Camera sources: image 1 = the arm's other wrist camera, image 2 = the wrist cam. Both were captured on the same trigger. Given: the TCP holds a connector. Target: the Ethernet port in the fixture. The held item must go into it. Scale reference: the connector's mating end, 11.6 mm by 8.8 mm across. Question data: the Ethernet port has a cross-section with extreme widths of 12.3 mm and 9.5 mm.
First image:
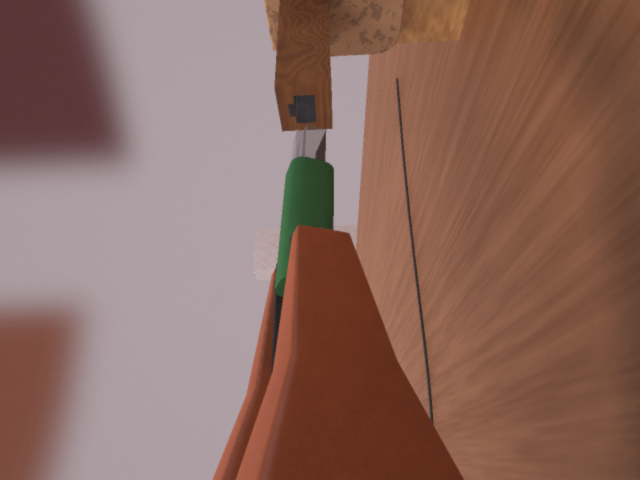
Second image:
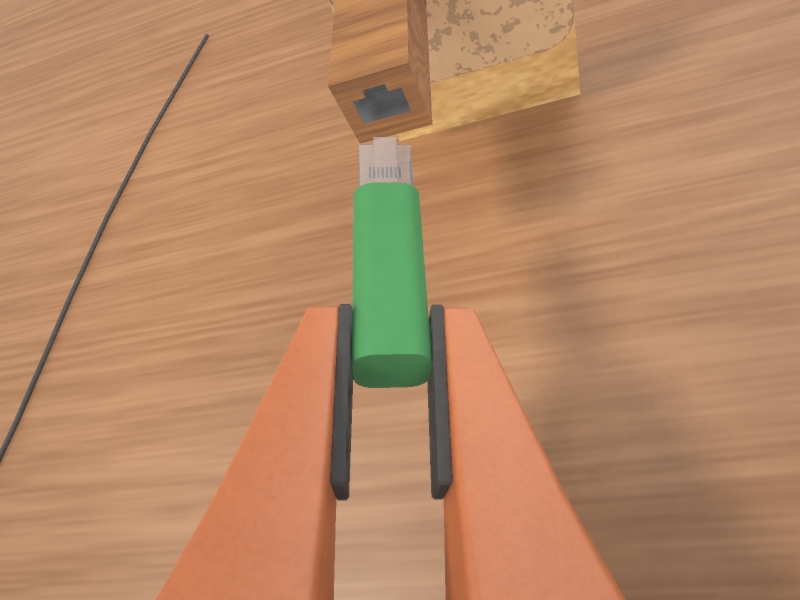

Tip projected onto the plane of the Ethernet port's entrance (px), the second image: x=385, y=112
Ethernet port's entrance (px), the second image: x=382, y=106

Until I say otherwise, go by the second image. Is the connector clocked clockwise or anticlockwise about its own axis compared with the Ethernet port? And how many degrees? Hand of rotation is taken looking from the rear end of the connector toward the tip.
21° clockwise

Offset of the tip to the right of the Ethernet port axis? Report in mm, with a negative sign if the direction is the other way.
+0.7

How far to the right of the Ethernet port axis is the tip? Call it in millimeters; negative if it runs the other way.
+0.7

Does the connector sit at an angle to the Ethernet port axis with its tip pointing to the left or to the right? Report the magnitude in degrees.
2° left
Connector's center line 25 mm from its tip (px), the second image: x=387, y=240
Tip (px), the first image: x=311, y=138
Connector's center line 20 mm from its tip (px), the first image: x=308, y=185

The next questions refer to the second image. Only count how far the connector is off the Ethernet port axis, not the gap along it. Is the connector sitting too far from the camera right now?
Yes
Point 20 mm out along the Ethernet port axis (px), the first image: x=305, y=152
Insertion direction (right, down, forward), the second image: [-0.02, -0.87, 0.49]
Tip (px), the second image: x=384, y=155

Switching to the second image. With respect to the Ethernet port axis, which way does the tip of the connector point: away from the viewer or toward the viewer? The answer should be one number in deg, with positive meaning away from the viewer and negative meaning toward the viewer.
+3

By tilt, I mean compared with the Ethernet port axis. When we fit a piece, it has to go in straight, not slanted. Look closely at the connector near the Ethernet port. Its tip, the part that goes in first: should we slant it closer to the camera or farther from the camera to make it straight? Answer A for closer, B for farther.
A
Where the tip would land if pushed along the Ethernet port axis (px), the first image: x=311, y=109
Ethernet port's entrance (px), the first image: x=305, y=109

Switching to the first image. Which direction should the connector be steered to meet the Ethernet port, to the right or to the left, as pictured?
It should be steered to the left.

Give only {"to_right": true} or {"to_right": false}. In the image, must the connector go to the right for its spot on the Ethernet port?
{"to_right": false}

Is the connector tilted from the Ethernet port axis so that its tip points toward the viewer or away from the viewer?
Away
